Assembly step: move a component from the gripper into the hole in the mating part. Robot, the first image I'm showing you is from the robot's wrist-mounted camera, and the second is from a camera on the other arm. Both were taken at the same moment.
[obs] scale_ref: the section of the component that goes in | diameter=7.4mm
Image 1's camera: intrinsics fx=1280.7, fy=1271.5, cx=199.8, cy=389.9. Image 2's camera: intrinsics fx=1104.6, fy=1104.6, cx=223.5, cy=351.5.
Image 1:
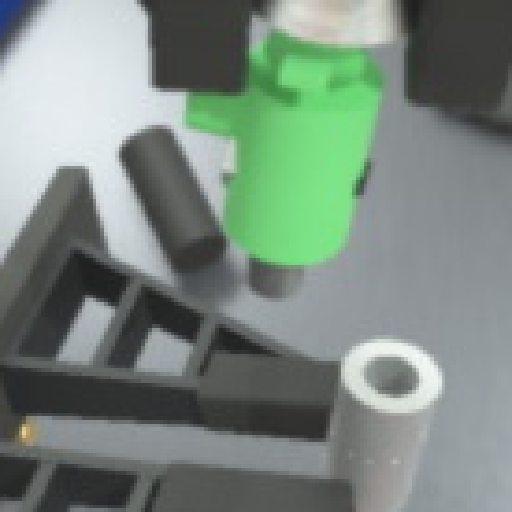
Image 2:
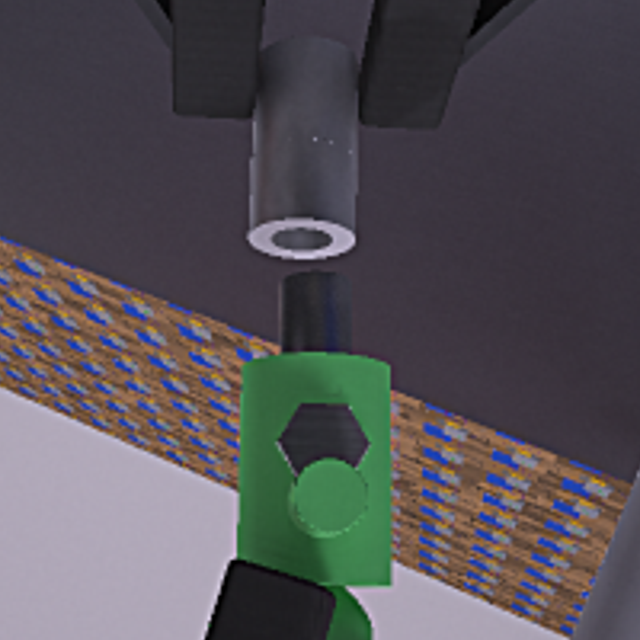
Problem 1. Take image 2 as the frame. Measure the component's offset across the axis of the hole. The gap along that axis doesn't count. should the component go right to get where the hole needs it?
no
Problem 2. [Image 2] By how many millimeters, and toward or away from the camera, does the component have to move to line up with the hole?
17 mm away from the camera.
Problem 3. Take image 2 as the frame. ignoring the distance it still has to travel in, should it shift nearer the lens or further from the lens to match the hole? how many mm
further from the lens, 17 mm
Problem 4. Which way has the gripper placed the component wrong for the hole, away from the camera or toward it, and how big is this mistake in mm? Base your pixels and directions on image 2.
Toward the camera, 17 mm.
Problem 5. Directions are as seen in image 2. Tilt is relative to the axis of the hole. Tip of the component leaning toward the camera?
Yes
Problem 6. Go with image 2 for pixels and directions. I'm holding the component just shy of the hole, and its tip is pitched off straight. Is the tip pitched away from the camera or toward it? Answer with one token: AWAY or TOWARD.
TOWARD
